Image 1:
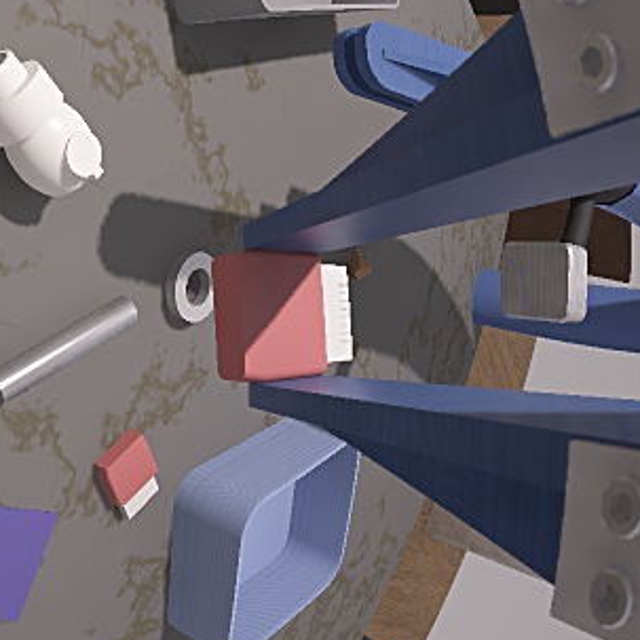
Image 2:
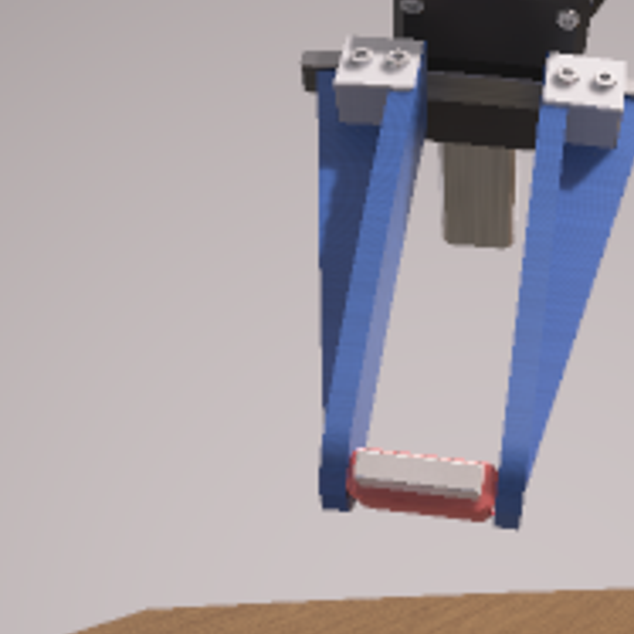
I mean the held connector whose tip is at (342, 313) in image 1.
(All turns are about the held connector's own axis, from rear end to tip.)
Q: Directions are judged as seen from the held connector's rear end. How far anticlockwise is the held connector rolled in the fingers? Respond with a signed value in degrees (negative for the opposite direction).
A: 1
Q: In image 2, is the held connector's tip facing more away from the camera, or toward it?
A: toward
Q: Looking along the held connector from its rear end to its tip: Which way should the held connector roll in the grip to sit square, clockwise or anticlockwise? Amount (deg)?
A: 1° clockwise
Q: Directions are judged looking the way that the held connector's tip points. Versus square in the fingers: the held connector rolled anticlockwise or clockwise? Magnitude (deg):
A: 1° anticlockwise
